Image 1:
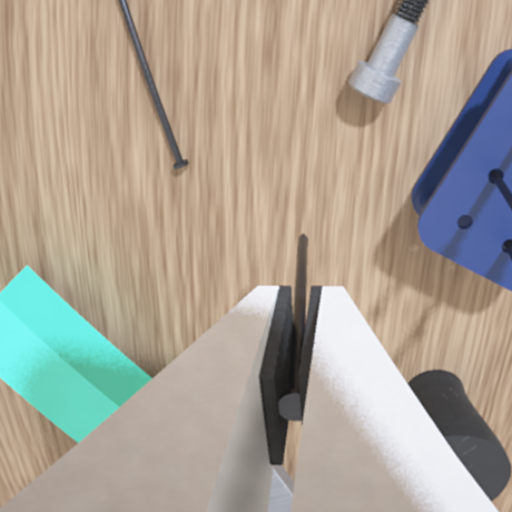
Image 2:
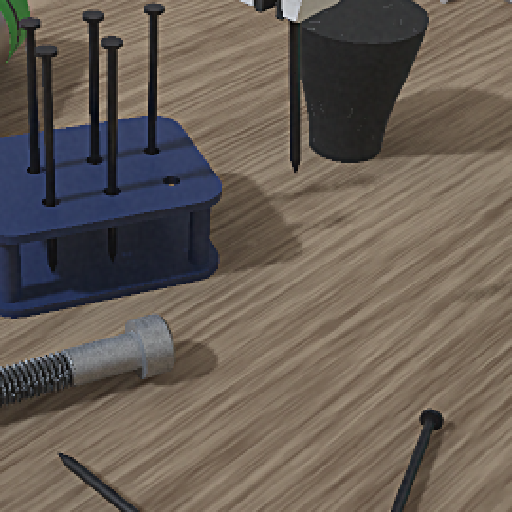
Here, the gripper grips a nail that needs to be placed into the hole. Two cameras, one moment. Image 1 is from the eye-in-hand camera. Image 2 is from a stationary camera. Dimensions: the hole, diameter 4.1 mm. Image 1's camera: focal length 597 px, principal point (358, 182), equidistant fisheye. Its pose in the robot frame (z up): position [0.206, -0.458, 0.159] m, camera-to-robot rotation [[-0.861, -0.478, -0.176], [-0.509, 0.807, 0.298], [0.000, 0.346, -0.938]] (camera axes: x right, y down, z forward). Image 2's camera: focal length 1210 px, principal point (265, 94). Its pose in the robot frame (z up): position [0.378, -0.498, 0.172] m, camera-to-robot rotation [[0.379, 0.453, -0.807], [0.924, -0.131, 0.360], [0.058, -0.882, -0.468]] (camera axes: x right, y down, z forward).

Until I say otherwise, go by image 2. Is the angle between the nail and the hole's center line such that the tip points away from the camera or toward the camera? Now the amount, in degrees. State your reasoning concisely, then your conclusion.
If it were straight, the nail would be seen about 59° from end-on
It's seen about 59° from end-on
Its rear end leans 59 - 59 = 0°
Answer: 0 deg

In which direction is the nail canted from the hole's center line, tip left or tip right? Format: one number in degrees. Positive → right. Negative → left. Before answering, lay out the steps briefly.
Tip at (295, 173)
30 mm back along its center line: (294, 38)
If it were straight, that would be at (306, 39)
The difference has a component of 11.7 px left
At about 5.22 px/mm, that's 11.7 / 5.22 = 2.2 mm
Its rear end leans asin(2.2 / 30) = 4° that way, so its tip points right
Answer: 4

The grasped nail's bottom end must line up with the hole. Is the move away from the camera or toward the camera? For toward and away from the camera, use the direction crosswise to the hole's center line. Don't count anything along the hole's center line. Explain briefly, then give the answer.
Image 2: tip at (295, 173), hole at (171, 180)
Image 1: tip at (303, 233), hole at (464, 222)
Let g be the gap along the axis, d the offset away from image 2's camera, and s the offset to the right in image 2
s ≈ 26.7 mm
In image 2 it looks 2.0 mm out along the axis: 0.85 g + 0.53 d - 0.03 s = 2.0
In image 1 it looks -10.4 mm out along the axis: 0.44 g + 0.87 d + 0.21 s = -10.4
Solving: g = 21.6 mm, d = -29.3 mm
Answer: Away

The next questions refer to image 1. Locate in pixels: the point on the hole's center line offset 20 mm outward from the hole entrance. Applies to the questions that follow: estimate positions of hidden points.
(479, 258)

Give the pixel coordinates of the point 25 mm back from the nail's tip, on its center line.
(300, 289)

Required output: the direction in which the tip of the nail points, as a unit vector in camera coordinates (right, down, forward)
[-0.07, -0.31, 0.95]

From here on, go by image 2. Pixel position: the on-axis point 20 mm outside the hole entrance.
(173, 105)

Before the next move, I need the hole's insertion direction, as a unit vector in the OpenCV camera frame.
[-0.06, 0.88, 0.47]

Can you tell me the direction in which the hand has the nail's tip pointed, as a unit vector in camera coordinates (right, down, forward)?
[0.02, 0.89, 0.46]

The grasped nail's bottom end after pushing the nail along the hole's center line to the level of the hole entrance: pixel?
(288, 259)

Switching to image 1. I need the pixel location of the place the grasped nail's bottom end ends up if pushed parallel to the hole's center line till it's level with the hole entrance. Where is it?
(310, 196)
